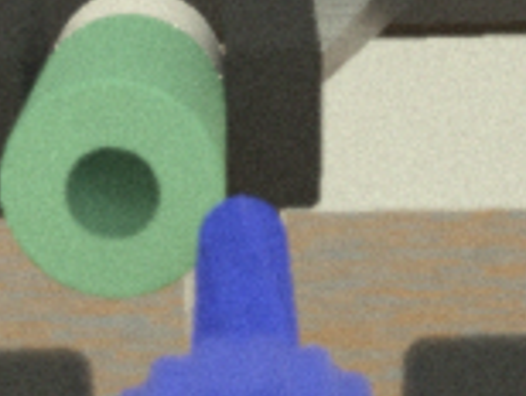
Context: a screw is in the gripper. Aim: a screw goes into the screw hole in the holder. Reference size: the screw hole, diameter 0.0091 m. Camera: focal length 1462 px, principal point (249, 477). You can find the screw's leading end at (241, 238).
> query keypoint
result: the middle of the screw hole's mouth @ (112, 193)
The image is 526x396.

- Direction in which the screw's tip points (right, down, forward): [-0.02, -0.48, 0.88]
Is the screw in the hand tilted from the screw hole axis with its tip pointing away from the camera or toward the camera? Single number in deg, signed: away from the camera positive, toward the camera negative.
-1
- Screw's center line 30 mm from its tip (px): (246, 384)
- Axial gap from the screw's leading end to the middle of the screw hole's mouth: 11.4 mm
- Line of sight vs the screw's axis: 20°
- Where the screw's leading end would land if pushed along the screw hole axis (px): (240, 199)
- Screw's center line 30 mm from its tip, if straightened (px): (246, 379)
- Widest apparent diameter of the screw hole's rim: 97 px
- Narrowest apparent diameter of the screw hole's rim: 92 px
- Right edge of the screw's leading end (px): (285, 243)
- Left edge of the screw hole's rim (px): (64, 188)
